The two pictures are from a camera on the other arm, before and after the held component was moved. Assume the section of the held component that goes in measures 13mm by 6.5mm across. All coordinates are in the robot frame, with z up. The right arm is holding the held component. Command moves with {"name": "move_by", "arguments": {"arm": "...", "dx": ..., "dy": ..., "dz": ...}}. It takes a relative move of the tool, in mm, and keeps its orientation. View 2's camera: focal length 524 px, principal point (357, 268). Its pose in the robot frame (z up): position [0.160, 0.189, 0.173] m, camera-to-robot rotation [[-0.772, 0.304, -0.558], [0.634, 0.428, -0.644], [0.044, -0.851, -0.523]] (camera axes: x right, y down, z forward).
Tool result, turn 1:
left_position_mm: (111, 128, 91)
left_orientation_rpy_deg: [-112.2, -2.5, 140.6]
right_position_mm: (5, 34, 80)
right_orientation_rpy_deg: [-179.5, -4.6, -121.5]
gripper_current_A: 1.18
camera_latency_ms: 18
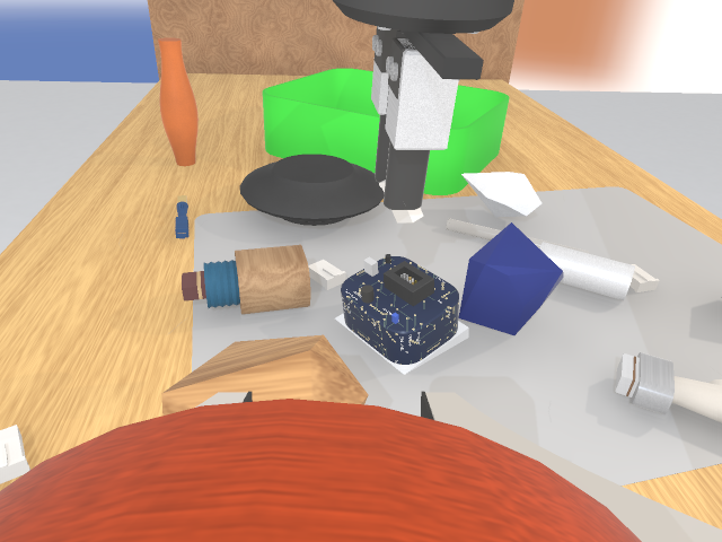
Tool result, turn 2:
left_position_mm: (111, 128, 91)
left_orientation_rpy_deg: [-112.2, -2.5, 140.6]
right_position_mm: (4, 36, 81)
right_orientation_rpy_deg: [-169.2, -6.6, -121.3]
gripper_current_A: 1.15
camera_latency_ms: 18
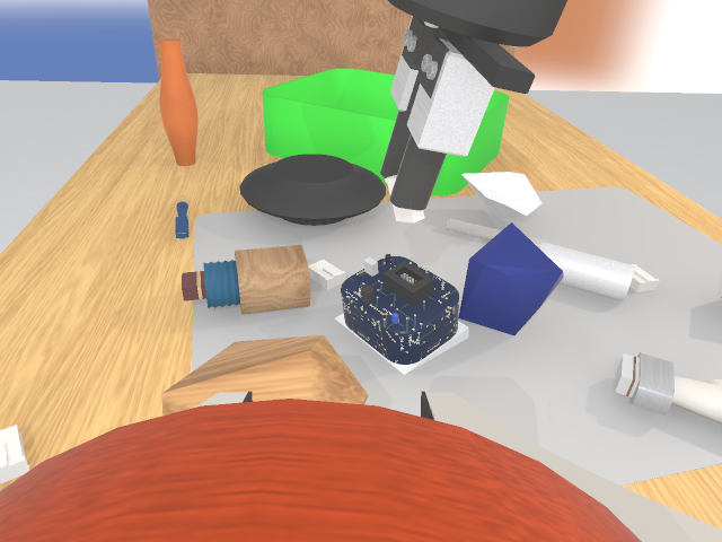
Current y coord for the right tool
36
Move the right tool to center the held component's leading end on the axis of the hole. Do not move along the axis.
{"name": "move_by", "arguments": {"arm": "right", "dx": 1, "dy": -2, "dz": 0}}
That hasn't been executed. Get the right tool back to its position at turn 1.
{"name": "move_by", "arguments": {"arm": "right", "dx": 1, "dy": -2, "dz": -1}}
